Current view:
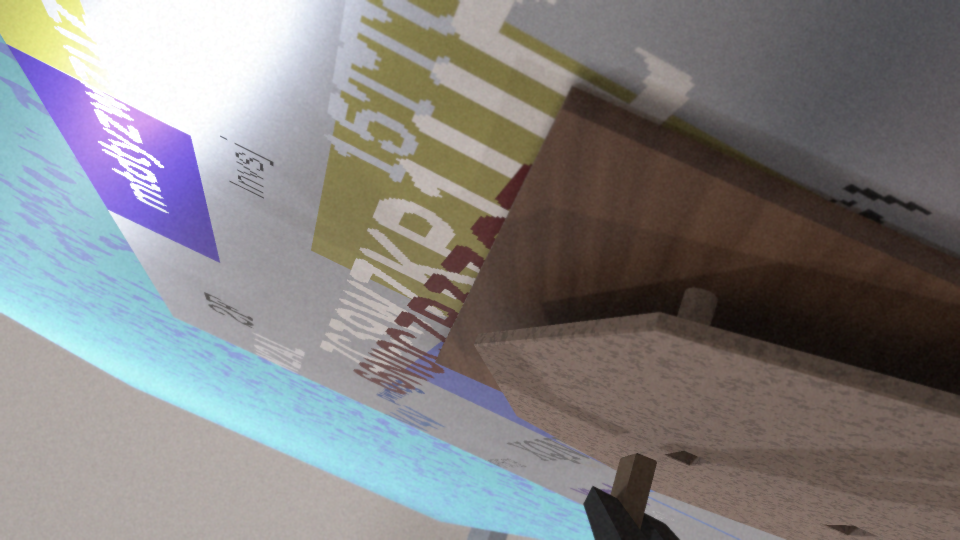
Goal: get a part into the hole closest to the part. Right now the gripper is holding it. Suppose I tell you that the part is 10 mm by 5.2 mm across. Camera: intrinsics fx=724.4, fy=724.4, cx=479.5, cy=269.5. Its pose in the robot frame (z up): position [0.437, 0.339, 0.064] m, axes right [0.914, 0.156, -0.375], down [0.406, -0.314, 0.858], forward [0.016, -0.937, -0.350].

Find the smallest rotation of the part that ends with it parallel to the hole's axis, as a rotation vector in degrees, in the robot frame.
[2, -2, 0]
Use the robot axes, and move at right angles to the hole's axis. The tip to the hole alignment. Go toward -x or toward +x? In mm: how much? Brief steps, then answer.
Move to the right ≈ 10.1 mm, along [0.94, 0.34, 0.00]
Move further from the camera ≈ -0.1 mm, along [0.34, -0.94, 0.00]
x: 10.1 × 0.94 + -0.1 × 0.34 = 9.5 mm
So: +x, 9.5 mm
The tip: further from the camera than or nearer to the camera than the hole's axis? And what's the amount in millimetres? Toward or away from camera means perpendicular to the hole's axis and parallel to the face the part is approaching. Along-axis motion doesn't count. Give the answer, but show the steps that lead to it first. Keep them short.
Tip at (638, 458), hole at (687, 458)
Gap along the axis ≈ 3.7 mm
Pushed straight in, it lands at (643, 443)
Its miss has a component of 0.1 px further from the camera
Scale that way ≈ 0.96 px/mm
Offset = 0.1 / 0.96 = 0.1 mm
So: further, 0.1 mm
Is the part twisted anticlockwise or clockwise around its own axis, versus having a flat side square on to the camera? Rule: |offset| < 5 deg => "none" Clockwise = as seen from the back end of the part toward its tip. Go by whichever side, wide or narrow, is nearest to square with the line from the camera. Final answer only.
clockwise
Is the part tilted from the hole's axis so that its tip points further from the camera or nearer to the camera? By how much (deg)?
further, 1 deg
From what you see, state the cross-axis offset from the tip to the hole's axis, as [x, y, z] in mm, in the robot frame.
[9.5, 3.5, 0.0]
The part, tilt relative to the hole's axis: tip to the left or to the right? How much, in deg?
left, 3 deg
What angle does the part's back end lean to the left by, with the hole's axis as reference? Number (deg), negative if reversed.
-3
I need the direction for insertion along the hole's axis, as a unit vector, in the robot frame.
[0.00, 0.00, -1.00]
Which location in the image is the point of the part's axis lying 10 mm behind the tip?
(627, 501)
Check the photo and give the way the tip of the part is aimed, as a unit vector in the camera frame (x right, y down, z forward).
[0.34, -0.86, 0.38]
